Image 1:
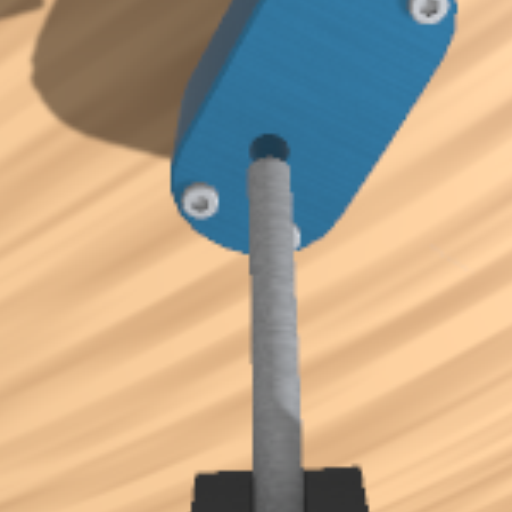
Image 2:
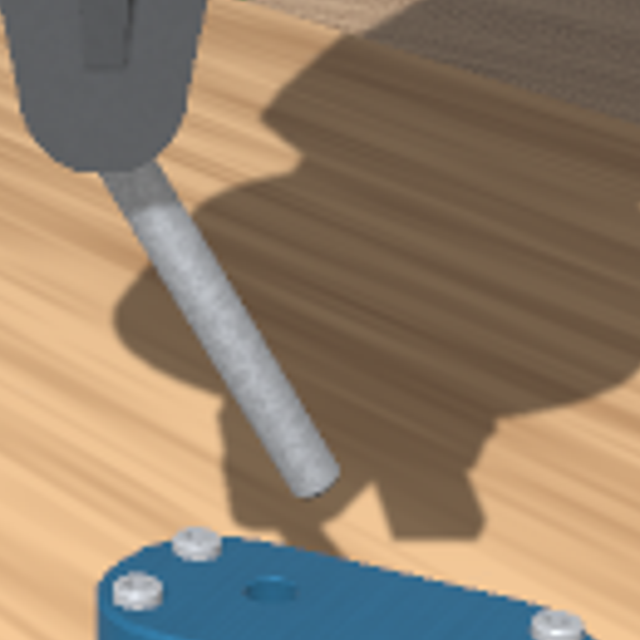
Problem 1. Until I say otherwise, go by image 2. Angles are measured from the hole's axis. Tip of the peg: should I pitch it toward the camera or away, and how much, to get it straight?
Toward, 4°
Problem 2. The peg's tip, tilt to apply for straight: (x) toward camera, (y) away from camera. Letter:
x
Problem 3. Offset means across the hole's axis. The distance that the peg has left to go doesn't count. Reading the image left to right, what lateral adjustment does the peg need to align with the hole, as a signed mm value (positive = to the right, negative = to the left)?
-3.7 mm
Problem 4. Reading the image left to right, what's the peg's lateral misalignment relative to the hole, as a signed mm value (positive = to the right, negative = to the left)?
+3.7 mm
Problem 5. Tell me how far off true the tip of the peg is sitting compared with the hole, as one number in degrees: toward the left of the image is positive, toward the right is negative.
-31°
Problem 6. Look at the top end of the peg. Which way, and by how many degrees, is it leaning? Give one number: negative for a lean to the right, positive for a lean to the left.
+31°
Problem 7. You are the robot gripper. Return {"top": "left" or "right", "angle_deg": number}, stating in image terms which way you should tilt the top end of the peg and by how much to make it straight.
{"top": "right", "angle_deg": 31}
